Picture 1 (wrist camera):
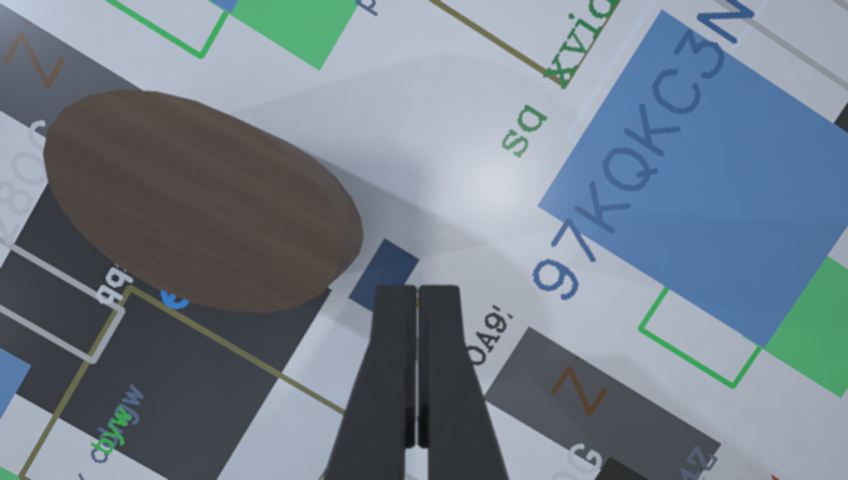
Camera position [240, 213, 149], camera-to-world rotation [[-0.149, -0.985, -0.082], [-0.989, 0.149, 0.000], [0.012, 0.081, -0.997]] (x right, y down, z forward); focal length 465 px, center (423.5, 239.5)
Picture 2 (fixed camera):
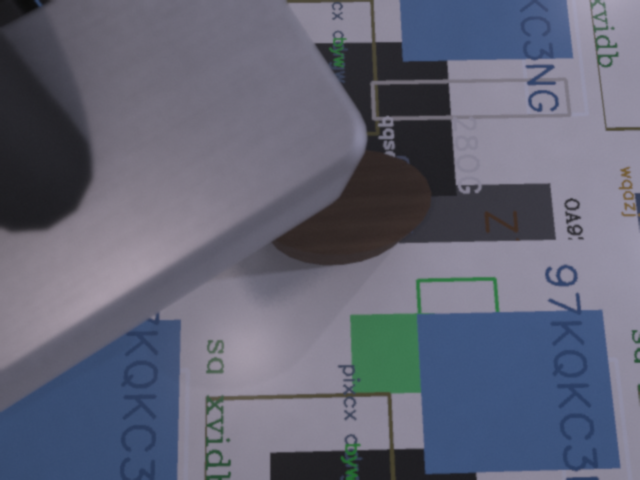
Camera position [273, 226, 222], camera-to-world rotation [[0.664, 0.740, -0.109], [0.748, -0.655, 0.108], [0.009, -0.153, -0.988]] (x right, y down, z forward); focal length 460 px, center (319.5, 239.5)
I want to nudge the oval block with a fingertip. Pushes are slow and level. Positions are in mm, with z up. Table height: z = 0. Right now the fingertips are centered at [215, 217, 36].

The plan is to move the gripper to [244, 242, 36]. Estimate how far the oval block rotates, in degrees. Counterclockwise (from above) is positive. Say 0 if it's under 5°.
15
